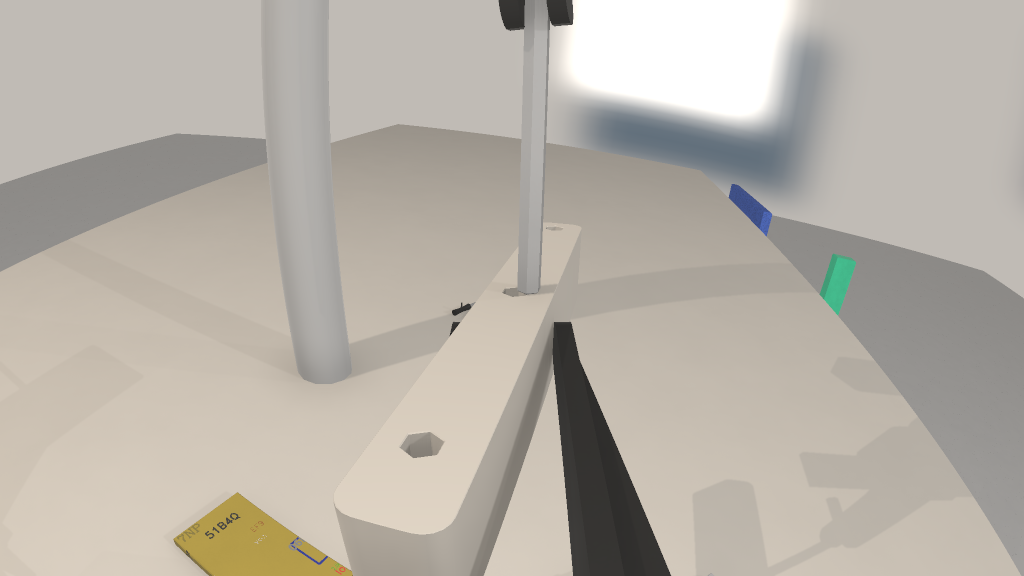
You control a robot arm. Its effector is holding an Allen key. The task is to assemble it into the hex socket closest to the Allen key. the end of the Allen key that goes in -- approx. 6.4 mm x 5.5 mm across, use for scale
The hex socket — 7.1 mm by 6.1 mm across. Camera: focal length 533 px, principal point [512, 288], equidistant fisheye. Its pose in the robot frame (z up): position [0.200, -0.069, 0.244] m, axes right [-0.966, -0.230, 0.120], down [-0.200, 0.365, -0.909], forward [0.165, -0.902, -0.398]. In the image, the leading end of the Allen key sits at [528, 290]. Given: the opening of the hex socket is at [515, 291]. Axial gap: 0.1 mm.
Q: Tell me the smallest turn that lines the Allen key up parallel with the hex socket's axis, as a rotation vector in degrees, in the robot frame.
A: [0, 0, 0]
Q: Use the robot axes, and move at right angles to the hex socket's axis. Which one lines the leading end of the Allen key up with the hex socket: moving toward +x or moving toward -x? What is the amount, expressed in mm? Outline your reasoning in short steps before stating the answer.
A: Move to the right ≈ -3.4 mm, along [-0.97, -0.20, 0.10]
Move away from the viewer ≈ -0.6 mm, along [0.20, -0.98, -0.03]
x: -3.4 × -0.97 + -0.6 × 0.2 = 3.2 mm
Answer: +x, 3.2 mm
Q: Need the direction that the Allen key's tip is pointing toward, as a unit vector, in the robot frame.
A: [-0.10, 0.01, -0.99]
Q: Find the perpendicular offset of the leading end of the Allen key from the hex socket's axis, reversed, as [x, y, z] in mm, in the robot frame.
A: [3.2, 1.3, -0.3]
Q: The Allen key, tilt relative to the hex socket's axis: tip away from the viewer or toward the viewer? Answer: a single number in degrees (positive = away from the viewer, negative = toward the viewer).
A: 0
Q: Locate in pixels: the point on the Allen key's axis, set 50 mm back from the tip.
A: [535, 95]
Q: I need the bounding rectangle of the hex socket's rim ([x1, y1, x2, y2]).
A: [503, 286, 528, 296]
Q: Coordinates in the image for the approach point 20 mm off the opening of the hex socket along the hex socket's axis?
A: [517, 217]
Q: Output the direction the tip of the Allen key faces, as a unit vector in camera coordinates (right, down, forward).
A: [-0.02, 0.93, 0.37]
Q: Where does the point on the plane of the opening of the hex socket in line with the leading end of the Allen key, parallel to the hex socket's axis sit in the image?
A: [528, 291]
